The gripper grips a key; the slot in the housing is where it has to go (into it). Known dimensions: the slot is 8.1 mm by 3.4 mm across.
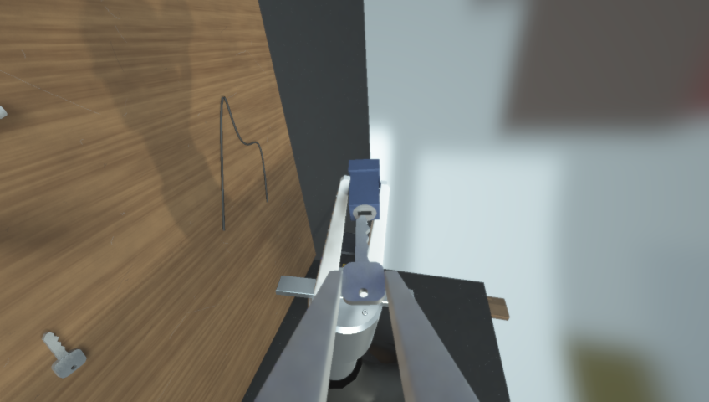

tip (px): (363, 217)
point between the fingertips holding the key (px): (363, 275)
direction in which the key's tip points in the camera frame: [0.01, -0.69, 0.72]
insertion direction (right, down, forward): [0.02, -0.69, 0.73]
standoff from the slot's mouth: 4.2 mm
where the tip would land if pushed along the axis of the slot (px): (363, 212)
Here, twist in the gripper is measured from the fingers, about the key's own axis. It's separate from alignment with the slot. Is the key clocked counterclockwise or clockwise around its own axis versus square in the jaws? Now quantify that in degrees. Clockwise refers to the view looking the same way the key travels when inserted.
counterclockwise, 3.4 degrees
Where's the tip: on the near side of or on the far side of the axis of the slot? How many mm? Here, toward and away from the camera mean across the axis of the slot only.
near side, 0.9 mm
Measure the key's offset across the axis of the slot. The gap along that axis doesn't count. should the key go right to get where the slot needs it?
yes
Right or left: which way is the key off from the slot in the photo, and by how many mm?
Left, 0.9 mm
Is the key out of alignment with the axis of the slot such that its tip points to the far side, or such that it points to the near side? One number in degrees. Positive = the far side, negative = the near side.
-0.7
